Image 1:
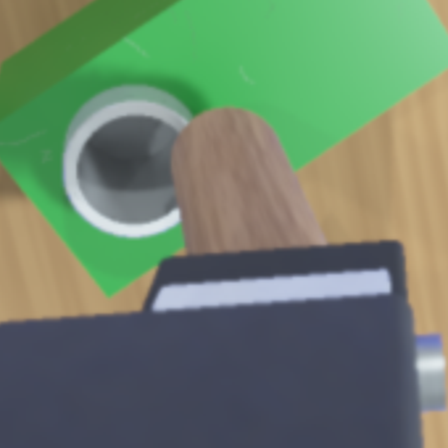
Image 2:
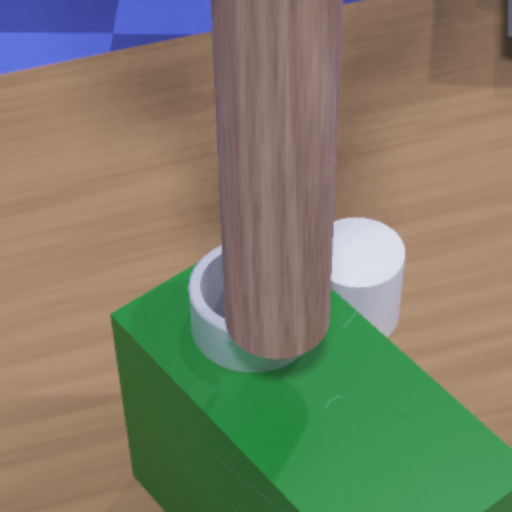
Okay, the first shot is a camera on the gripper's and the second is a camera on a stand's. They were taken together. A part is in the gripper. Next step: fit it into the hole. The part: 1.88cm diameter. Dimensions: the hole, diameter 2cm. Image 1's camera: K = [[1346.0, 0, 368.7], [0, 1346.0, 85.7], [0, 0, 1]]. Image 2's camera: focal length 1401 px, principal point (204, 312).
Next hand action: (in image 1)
Move the part 15.4 mm to the left and 0.7 mm further from the camera. Then guide it straight in.
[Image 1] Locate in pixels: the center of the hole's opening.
(135, 170)
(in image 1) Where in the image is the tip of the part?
(227, 161)
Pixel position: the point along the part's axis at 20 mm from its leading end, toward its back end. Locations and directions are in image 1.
(239, 199)
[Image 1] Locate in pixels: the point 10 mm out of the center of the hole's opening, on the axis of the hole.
(137, 188)
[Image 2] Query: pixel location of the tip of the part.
(277, 318)
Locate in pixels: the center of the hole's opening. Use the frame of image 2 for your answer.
(252, 284)
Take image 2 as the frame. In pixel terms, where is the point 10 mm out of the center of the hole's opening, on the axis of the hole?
(251, 248)
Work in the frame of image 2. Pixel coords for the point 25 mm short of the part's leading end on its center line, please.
(277, 221)
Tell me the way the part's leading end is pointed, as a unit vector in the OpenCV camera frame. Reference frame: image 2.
[0.04, 0.65, 0.76]
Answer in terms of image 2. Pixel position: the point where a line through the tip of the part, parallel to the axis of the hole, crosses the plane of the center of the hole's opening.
(277, 343)
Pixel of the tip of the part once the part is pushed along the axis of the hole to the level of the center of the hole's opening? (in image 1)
(223, 148)
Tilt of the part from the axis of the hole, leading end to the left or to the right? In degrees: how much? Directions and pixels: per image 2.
0 degrees
